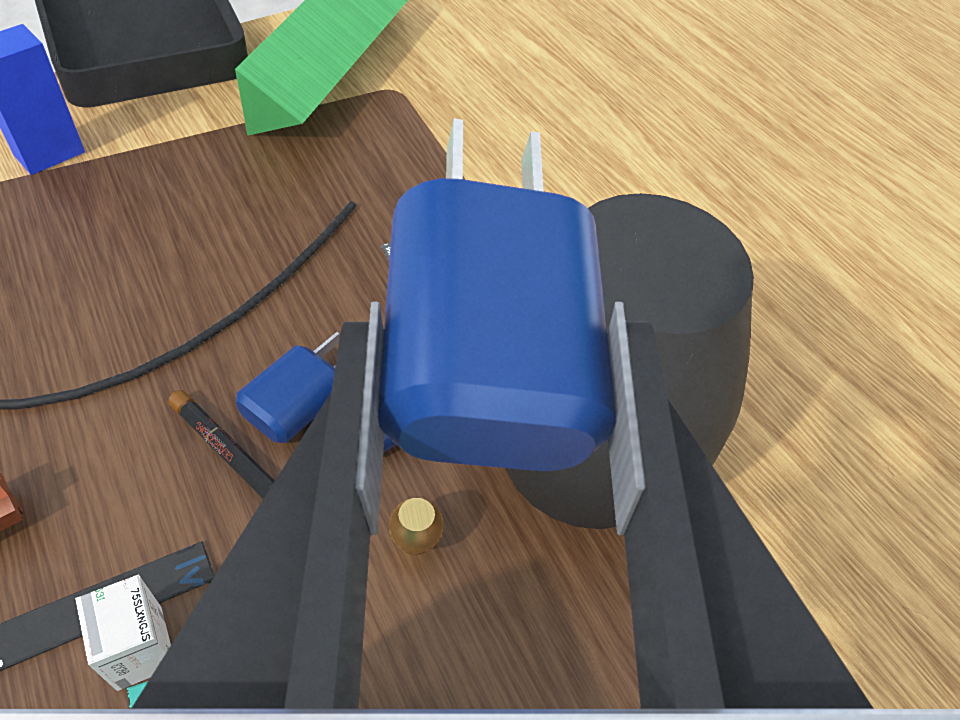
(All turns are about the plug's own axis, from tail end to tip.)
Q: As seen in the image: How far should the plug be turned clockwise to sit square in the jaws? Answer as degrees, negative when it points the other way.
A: -12

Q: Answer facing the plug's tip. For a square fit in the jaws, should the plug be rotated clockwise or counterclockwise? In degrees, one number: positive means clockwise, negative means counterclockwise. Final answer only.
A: +12
